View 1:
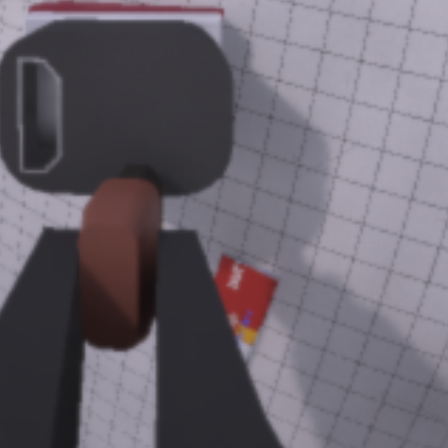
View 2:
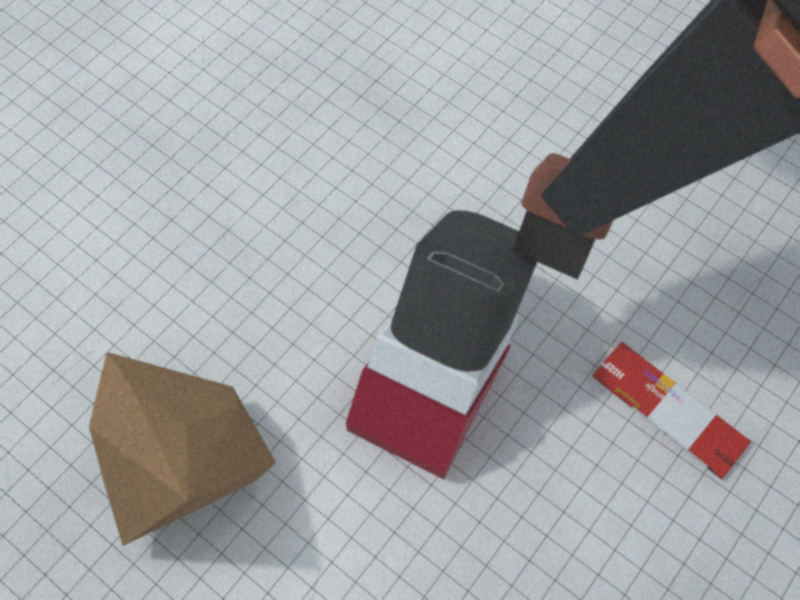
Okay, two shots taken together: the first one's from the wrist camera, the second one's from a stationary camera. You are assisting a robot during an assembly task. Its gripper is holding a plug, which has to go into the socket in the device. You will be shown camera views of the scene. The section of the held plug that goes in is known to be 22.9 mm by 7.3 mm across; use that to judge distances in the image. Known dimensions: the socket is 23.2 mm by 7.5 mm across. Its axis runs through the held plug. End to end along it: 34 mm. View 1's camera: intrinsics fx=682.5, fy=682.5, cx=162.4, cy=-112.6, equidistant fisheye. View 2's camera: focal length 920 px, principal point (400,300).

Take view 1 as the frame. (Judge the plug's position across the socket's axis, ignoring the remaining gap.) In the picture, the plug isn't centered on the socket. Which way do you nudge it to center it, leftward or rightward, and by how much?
Leftward, 26.9 mm

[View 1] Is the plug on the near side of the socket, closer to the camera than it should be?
No

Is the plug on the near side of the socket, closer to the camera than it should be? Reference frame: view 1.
No

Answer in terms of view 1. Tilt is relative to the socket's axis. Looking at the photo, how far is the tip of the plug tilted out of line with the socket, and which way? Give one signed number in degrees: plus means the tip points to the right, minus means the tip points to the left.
8°
